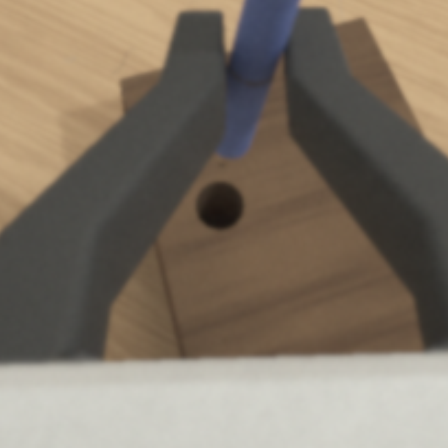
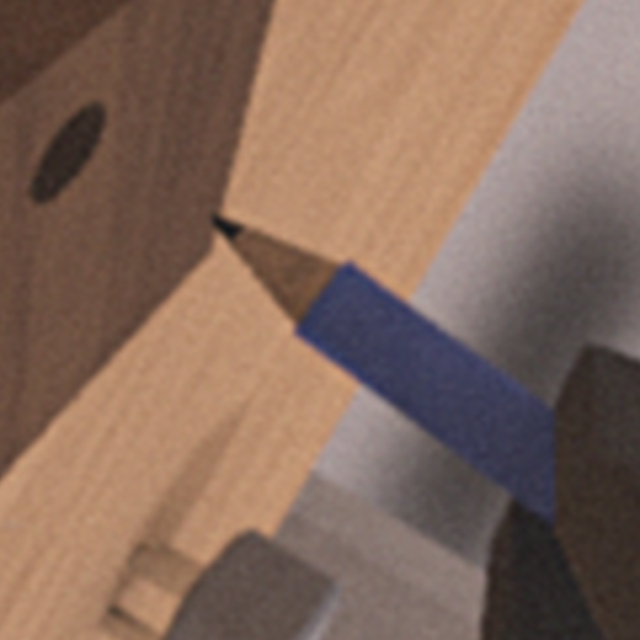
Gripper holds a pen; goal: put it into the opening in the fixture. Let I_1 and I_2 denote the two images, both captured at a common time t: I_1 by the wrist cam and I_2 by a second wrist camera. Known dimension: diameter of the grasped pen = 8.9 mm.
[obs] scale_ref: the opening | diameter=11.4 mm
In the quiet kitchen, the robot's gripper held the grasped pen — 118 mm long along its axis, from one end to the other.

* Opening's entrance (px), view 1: [219, 205]
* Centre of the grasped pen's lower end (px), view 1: [222, 164]
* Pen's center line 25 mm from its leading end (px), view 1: [237, 112]
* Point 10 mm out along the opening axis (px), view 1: [221, 186]
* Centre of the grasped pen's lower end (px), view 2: [213, 217]
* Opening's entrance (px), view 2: [69, 153]
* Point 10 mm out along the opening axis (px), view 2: [158, 206]
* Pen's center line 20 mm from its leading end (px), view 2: [379, 339]
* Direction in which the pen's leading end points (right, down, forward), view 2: [-0.81, -0.58, 0.05]
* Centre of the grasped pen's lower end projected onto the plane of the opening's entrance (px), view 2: [87, 143]
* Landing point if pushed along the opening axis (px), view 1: [220, 192]

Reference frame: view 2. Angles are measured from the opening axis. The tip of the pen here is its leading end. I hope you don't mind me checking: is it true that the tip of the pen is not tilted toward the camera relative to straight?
No

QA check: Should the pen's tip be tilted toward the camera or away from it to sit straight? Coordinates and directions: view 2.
The tip should be tilted 2° away from the camera.

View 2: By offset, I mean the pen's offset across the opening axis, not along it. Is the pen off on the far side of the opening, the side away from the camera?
Yes

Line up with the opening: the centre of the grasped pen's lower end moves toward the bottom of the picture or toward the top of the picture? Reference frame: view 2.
Down

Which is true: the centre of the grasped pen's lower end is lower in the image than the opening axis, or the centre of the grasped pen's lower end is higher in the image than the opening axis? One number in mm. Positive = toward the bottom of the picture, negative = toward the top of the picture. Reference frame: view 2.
-1.7
